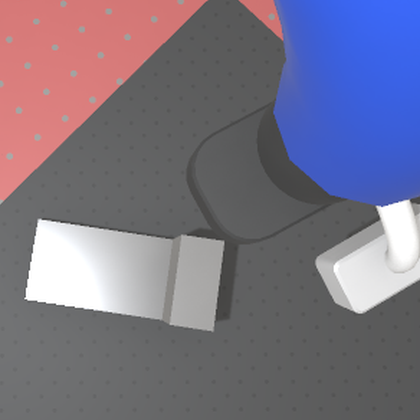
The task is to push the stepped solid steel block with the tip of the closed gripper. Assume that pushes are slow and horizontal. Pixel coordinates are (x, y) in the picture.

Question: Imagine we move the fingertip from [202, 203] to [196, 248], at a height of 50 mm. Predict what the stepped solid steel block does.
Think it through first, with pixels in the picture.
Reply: In the picture, it goes mostly down.
The center of mass is at [148, 276].
The push's line passes right of the center of mass.
Pushing down, right of the center of mass, turns it clockwise.
Answer: It slides, and turns clockwise by about 10° (seen from above).
